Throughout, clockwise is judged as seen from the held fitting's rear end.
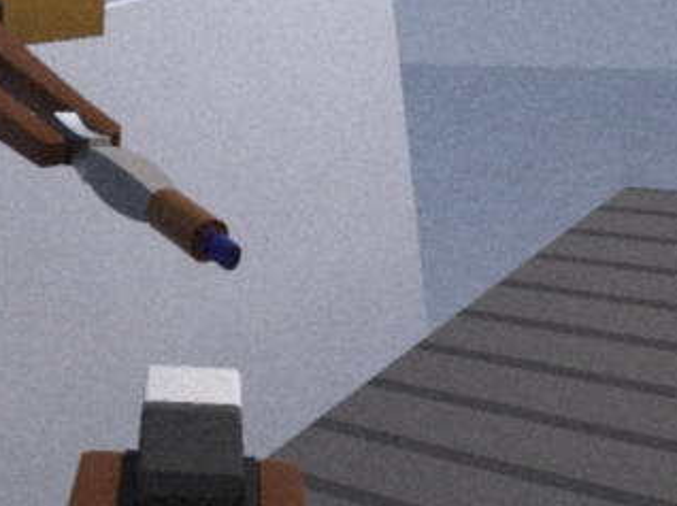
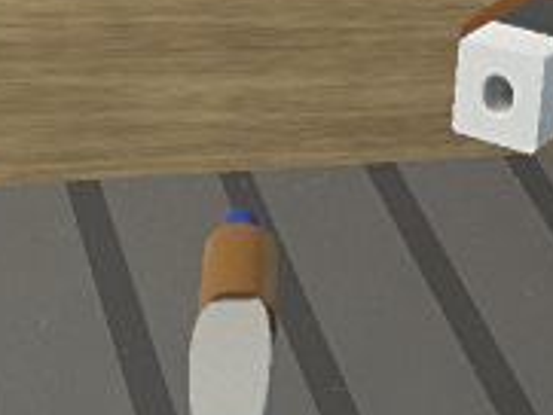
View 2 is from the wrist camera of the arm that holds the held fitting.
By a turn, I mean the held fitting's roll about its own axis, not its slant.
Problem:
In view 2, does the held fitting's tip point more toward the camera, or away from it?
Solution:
away
